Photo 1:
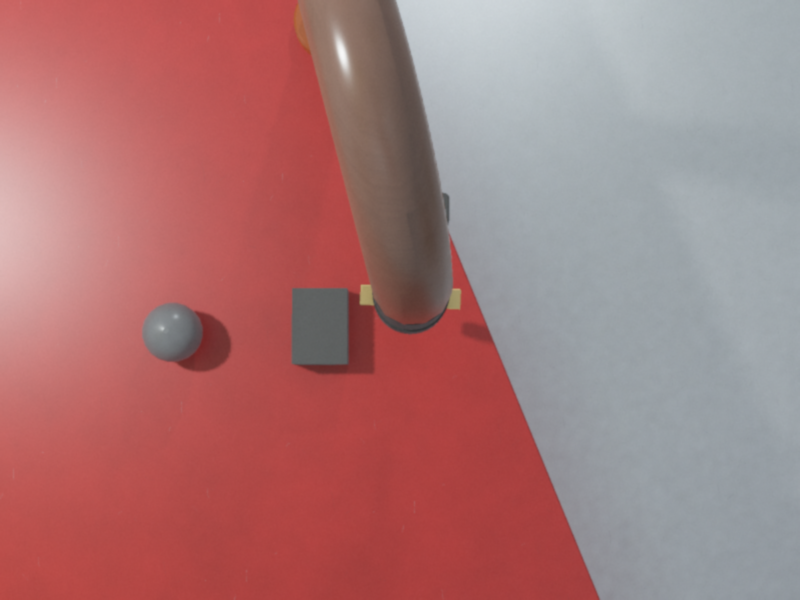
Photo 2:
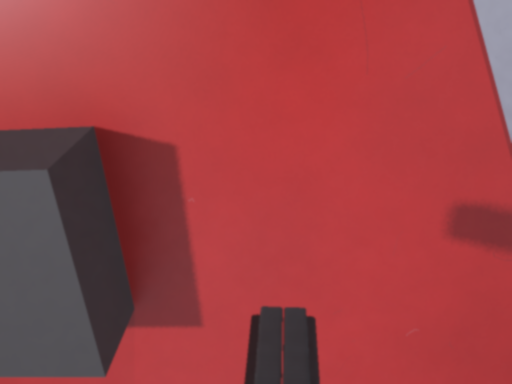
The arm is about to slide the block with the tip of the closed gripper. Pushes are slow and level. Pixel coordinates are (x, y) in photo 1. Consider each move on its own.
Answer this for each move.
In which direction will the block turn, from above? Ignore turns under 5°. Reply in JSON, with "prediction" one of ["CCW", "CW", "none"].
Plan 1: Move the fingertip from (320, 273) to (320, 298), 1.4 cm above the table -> {"prediction": "none"}
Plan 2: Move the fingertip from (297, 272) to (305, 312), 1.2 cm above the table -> {"prediction": "CCW"}
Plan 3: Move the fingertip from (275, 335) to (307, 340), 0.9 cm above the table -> {"prediction": "CCW"}
